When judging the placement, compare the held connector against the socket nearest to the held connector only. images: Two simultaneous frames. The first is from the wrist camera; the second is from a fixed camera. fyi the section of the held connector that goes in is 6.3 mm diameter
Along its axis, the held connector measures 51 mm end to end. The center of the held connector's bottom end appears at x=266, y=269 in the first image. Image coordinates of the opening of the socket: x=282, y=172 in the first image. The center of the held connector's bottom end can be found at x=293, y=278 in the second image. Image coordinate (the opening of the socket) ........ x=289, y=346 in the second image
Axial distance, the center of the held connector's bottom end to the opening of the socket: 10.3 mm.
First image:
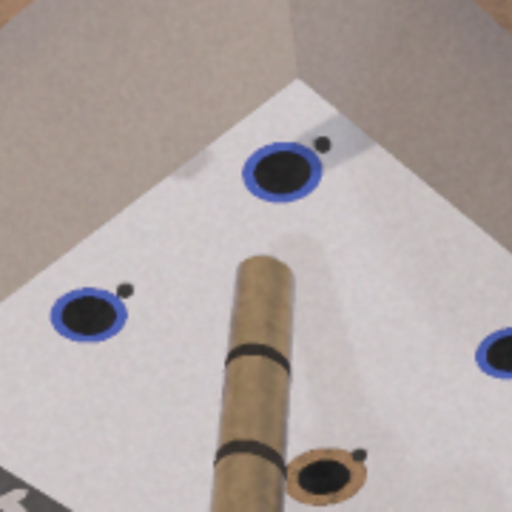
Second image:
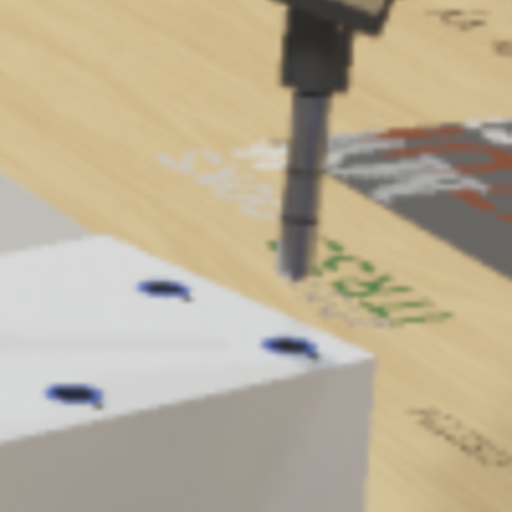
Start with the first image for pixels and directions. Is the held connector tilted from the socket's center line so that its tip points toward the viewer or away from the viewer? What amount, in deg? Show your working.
Tip at x=266, y=269
10 mm back along its center line: x=257, y=380
If it were straight, that would be at x=274, y=383
The difference has a component of 3.2 px toward the viewer
At about 7.39 px/mm, that's 3.2 / 7.39 = 0.4 mm
Its rear end leans asin(0.4 / 10) = 2° that way, so its tip points away from the viewer
Answer: 2° away

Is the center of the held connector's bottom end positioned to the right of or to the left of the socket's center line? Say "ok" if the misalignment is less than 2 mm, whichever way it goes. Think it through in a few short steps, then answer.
Tip at x=266, y=269, socket at x=282, y=172
Gap along the axis ≈ 10.3 mm
Pushed straight in, it lands at x=258, y=173
Its miss has a component of 23.6 px to the left
Scale that way ≈ 8.76 px/mm
Offset = 23.6 / 8.76 = 2.7 mm
Answer: left
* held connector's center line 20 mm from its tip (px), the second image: x=306, y=152
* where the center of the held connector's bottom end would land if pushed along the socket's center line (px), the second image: x=289, y=340
